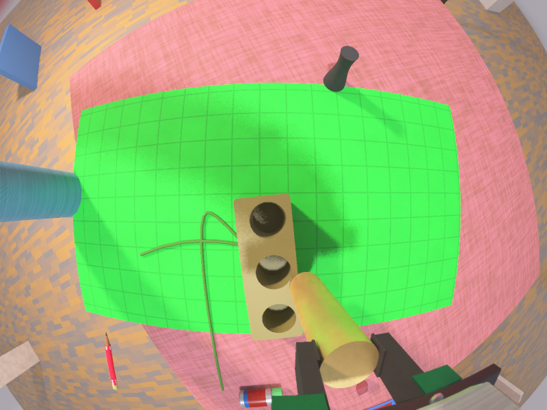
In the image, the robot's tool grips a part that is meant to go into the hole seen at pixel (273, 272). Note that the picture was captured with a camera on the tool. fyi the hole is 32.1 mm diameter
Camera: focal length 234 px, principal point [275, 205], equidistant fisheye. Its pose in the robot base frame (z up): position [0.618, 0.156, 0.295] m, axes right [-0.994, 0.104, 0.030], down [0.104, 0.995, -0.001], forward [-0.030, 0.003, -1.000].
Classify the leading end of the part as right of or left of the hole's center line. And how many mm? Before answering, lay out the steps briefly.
Tip at [305, 287], hole at [273, 272]
Gap along the axis ≈ 2.5 mm
Pushed straight in, it lands at [305, 286]
Its miss has a component of 26.7 px right
Scale that way ≈ 1.12 px/mm
Offset = 26.7 / 1.12 = 23.8 mm
So: 23.8 mm right

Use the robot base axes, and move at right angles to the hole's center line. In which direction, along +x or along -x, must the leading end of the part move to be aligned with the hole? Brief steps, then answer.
Move right ≈ -23.9 mm, along [-0.99, -0.17, 0.00]
Move farther from the camera ≈ -20.9 mm, along [-0.17, 0.99, 0.00]
x: -23.9 × -0.99 + -20.9 × -0.17 = 27.2 mm
So: +x

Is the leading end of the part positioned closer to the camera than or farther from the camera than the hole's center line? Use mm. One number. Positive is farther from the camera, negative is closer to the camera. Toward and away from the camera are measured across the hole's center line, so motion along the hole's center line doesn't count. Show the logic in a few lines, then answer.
Tip at [305, 287], hole at [273, 272]
Gap along the axis ≈ 2.5 mm
Pushed straight in, it lands at [305, 286]
Its miss has a component of 21.7 px farther from the camera
Scale that way ≈ 1.04 px/mm
Offset = 21.7 / 1.04 = 20.9 mm
So: +20.9

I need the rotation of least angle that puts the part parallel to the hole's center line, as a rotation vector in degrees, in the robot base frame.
[0, 2, 0]

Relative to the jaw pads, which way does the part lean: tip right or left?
left

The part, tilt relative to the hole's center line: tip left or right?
left

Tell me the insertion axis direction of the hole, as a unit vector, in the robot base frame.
[0.00, 0.00, -1.00]

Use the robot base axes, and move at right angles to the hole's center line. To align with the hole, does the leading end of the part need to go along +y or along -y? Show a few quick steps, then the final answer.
Move right ≈ -23.9 mm, along [-0.99, -0.17, 0.00]
Move farther from the camera ≈ -20.9 mm, along [-0.17, 0.99, 0.00]
y: -23.9 × -0.17 + -20.9 × 0.99 = -16.6 mm
So: -y

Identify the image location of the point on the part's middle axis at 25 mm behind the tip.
[311, 297]

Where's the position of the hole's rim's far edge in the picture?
[278, 288]

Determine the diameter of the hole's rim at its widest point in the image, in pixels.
36

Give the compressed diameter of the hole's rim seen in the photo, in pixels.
34

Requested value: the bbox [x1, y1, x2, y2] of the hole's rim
[255, 255, 291, 289]

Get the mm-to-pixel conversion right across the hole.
1.1

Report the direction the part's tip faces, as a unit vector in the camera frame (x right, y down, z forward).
[-0.06, 0.00, 1.00]

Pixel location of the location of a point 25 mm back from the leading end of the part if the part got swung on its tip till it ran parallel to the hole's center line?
[310, 297]
